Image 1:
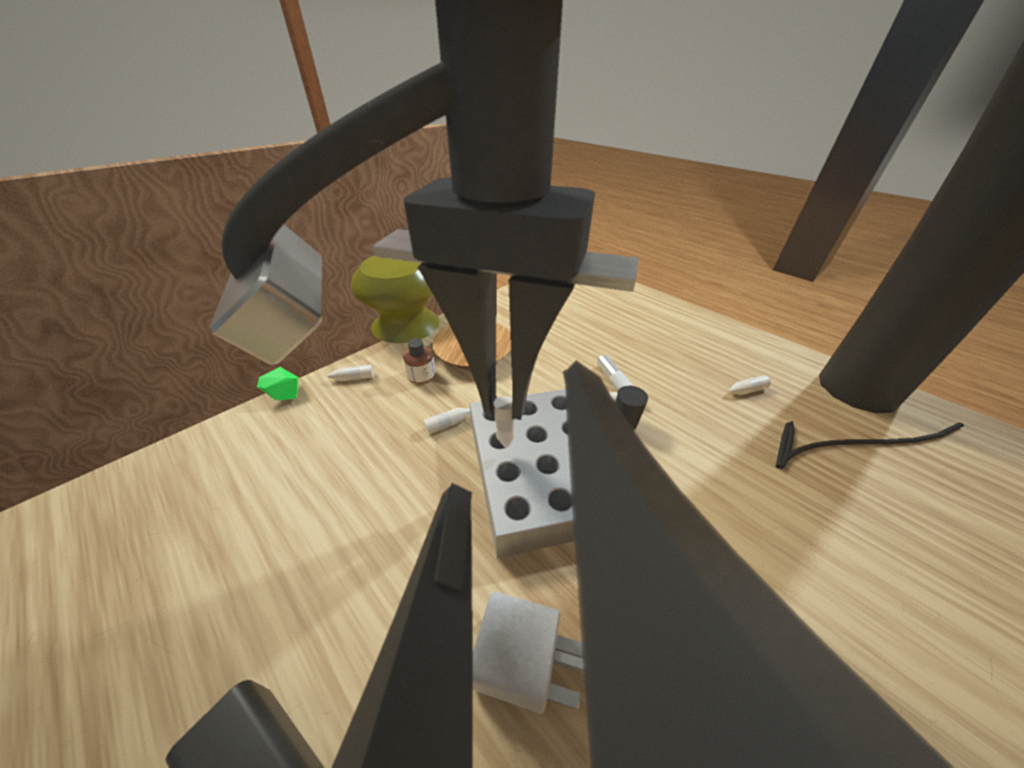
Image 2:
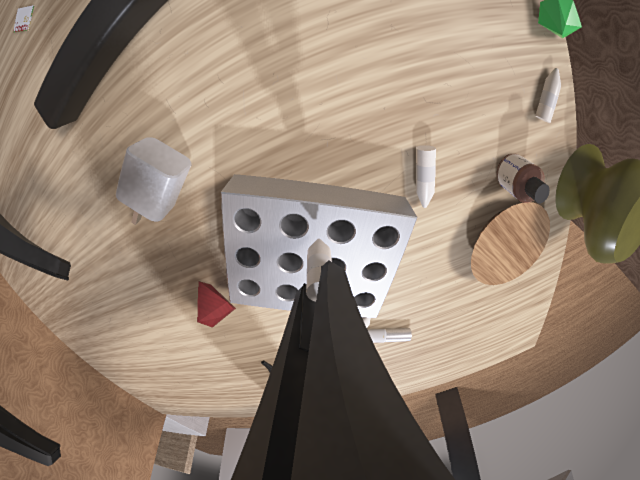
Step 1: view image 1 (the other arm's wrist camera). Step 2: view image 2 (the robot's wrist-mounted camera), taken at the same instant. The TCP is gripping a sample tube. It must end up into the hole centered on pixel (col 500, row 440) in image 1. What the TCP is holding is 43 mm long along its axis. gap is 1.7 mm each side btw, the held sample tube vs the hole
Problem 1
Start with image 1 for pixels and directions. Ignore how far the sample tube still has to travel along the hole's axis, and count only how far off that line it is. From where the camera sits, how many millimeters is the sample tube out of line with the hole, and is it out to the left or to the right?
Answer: 4.7 mm, to the right
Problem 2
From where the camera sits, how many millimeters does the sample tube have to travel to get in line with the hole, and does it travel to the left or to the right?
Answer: 4.7 mm, to the left
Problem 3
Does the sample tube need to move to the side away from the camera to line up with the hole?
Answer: Yes
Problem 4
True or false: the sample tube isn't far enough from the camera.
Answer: True
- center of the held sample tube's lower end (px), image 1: (506, 445)
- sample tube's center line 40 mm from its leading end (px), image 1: (504, 405)
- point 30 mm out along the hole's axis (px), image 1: (499, 412)
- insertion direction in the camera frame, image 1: [0.00, 0.75, 0.66]
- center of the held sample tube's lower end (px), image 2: (318, 240)
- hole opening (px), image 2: (341, 232)
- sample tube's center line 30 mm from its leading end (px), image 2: (319, 274)
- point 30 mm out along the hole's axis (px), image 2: (344, 263)
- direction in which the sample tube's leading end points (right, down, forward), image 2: [-0.02, -0.54, 0.84]
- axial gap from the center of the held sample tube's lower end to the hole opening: 8.9 mm
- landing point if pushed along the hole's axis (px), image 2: (318, 232)
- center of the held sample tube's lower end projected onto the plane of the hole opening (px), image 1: (506, 453)
